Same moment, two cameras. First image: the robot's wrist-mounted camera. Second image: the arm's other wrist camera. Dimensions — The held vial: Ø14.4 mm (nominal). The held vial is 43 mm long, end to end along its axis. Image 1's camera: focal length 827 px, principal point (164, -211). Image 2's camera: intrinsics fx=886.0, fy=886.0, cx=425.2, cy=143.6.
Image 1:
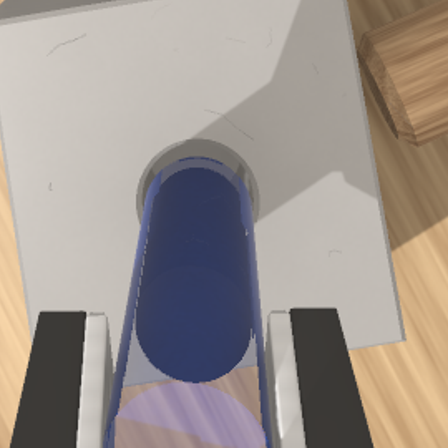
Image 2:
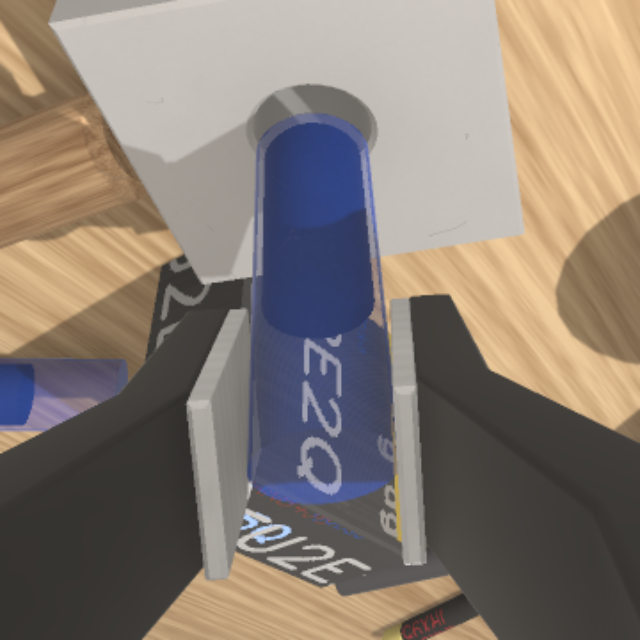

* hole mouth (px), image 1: (197, 201)
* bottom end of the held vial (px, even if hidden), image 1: (198, 206)
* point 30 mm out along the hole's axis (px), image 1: (206, 334)
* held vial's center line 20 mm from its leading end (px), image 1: (194, 296)
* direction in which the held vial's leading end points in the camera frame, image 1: [0.06, 0.01, 1.00]
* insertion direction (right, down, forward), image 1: [0.01, 0.05, 1.00]
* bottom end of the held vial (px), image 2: (312, 150)
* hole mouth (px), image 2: (312, 133)
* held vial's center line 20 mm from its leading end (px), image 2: (317, 271)
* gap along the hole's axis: 2.7 mm
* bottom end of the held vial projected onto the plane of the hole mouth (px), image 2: (312, 135)
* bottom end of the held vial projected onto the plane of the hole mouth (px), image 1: (197, 197)

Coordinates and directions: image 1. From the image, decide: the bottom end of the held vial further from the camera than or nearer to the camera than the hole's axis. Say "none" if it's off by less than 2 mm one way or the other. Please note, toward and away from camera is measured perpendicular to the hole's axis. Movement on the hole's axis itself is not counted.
none

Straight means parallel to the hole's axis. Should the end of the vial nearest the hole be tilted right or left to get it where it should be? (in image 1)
left

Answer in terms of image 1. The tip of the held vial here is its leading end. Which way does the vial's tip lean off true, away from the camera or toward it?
Toward

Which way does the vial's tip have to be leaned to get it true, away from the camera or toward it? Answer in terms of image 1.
Away
